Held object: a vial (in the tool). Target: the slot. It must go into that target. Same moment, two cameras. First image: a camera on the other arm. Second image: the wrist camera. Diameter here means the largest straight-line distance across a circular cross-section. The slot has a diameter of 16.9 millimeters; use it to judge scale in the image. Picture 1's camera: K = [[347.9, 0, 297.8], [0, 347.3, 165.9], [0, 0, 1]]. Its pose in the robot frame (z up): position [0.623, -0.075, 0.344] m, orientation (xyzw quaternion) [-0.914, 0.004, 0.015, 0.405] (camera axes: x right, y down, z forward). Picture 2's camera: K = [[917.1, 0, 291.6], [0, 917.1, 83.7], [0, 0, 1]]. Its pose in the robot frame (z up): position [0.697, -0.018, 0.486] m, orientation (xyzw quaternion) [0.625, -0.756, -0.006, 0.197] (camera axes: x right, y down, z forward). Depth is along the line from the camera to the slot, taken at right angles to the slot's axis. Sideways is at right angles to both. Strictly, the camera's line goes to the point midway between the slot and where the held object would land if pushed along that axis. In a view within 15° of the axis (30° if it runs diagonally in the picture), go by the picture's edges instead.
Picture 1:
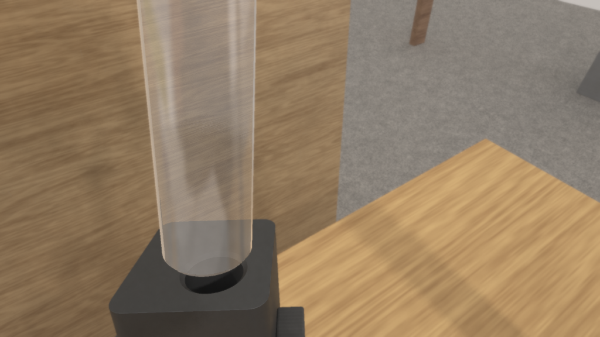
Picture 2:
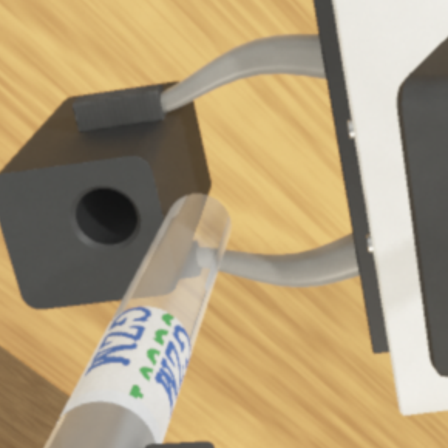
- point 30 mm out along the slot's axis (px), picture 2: (72, 276)
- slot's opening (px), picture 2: (105, 218)
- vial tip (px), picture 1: (208, 250)
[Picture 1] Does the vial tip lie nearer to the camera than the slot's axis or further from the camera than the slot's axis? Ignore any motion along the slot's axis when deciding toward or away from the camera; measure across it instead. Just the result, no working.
nearer
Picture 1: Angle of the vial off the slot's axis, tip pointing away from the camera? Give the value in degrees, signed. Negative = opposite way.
3
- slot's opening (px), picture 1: (214, 270)
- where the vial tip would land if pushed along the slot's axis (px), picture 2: (217, 170)
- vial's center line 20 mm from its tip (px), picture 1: (204, 141)
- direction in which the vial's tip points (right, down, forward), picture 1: [-0.07, 0.92, 0.38]
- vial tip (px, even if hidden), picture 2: (199, 223)
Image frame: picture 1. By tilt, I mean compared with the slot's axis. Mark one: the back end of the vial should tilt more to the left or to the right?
left
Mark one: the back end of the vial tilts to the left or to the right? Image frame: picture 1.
right
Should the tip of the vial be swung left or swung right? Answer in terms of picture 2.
It should be swung left.
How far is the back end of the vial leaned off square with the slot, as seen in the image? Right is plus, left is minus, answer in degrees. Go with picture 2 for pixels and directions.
-2°
